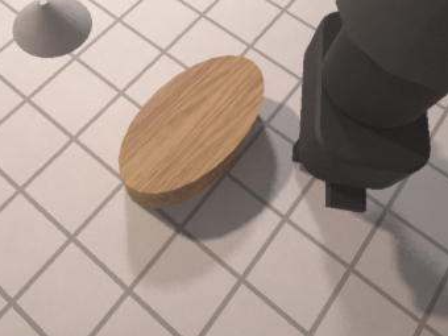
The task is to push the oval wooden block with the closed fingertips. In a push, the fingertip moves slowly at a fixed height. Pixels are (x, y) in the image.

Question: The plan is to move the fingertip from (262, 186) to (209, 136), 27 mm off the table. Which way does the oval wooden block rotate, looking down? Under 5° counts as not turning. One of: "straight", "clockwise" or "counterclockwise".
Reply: straight
